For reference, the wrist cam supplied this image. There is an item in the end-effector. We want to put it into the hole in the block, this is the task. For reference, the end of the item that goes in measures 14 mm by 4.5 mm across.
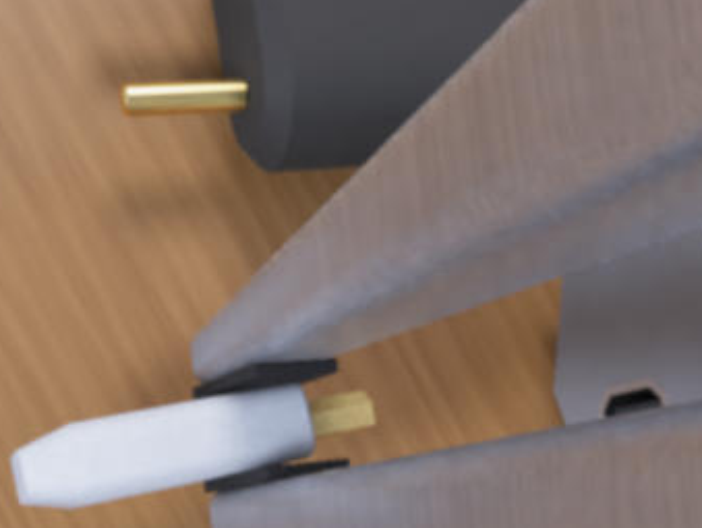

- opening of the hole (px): [632, 409]
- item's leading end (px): [354, 412]
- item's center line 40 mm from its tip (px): [44, 473]
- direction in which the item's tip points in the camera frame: [0.93, -0.19, 0.32]
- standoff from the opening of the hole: 42.0 mm
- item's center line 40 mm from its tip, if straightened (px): [39, 442]
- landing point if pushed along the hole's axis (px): [635, 384]
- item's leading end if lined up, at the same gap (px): [353, 438]
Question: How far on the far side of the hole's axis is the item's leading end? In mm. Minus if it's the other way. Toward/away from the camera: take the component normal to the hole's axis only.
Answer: -1.4
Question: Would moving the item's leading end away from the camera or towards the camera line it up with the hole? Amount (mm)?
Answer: away, 1.4 mm
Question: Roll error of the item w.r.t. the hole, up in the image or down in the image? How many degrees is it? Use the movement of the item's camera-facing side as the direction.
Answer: 0°
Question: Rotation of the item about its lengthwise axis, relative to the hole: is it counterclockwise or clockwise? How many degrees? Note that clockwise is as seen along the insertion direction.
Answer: 0°
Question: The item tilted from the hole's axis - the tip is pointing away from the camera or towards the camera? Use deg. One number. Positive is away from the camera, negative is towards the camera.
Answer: 1
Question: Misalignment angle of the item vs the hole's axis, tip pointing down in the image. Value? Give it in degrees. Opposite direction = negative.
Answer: -5
